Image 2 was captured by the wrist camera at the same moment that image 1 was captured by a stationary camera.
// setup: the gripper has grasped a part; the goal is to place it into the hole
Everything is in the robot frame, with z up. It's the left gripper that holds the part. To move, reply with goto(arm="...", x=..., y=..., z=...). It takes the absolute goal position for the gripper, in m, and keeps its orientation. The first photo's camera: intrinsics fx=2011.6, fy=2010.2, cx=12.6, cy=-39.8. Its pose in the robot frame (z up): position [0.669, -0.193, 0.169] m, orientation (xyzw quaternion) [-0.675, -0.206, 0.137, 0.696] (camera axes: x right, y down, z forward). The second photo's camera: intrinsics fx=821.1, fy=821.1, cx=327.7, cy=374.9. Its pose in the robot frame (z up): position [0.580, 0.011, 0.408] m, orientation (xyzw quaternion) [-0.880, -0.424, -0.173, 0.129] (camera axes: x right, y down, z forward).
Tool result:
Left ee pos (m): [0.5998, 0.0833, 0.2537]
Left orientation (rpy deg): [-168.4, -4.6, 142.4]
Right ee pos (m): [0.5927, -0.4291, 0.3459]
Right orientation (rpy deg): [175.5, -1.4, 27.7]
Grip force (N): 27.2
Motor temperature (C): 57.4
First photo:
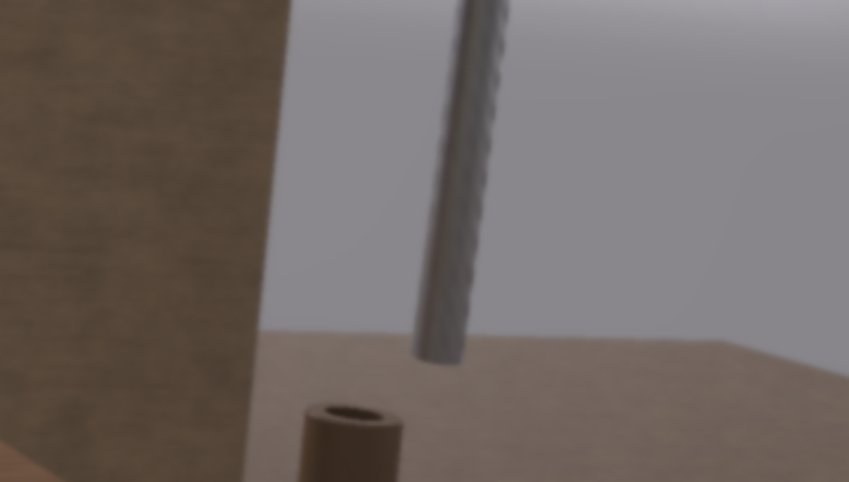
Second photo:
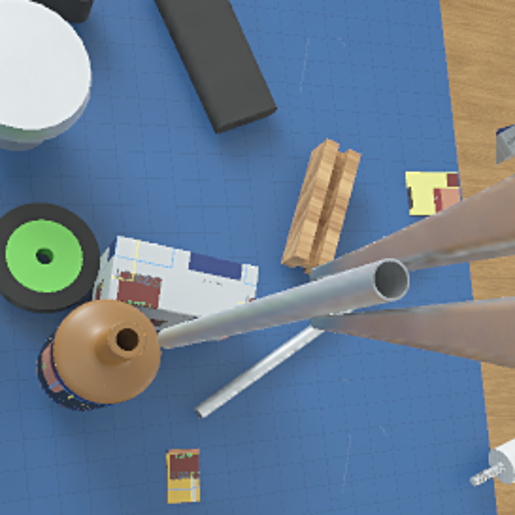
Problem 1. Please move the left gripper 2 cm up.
goto(arm="left", x=0.5998, y=0.0833, z=0.2737)
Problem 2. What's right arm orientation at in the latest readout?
[175.5, -1.4, 27.7]
